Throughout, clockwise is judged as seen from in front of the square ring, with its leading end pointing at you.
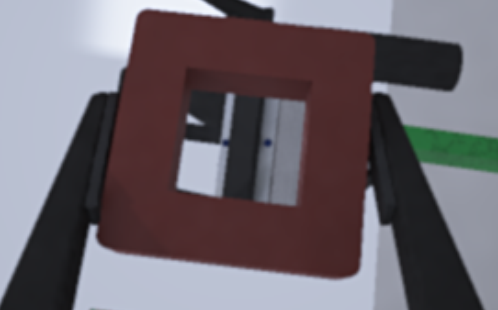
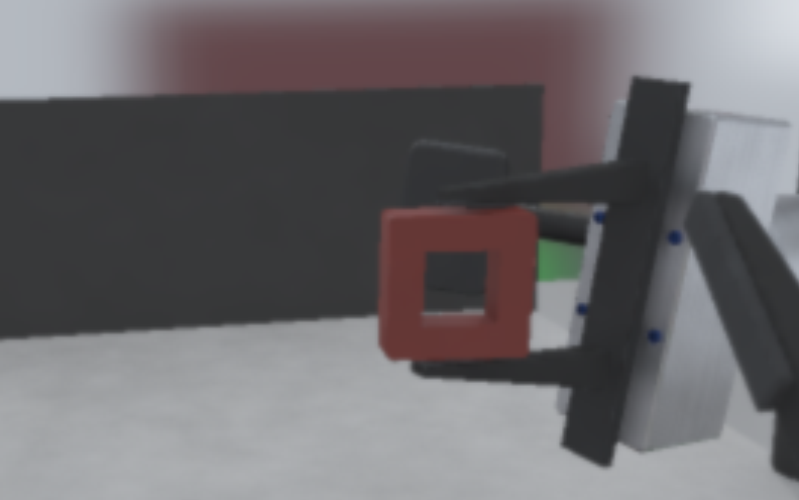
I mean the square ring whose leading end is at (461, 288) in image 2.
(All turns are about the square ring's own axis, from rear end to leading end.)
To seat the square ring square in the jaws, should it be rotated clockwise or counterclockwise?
clockwise
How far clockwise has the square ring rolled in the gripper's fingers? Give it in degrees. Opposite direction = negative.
-7
